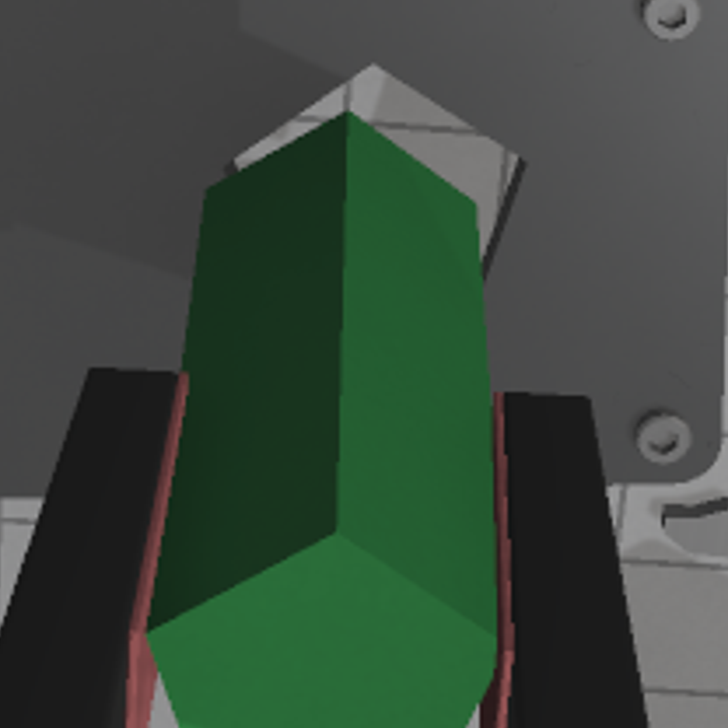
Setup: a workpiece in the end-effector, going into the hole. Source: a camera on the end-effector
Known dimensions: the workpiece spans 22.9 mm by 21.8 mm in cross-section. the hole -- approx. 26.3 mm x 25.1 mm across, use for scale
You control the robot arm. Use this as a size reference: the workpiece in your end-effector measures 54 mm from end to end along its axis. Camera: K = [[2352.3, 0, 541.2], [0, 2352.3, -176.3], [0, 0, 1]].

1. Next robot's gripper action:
Swing the workpiece's tail end 3.1° towards the camera, pivoting on its tip. Turn it 5.2° counterclockwise, as seen from its tail end. Move the workpiece 3.1 mm right. Then slide it straight in.
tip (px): [338, 234]
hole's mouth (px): [376, 209]
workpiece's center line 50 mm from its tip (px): [326, 640]
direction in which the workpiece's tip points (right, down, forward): [-0.06, -0.37, 0.93]
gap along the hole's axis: 4.8 mm
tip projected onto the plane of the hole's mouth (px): [341, 207]
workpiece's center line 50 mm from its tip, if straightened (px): [305, 604]
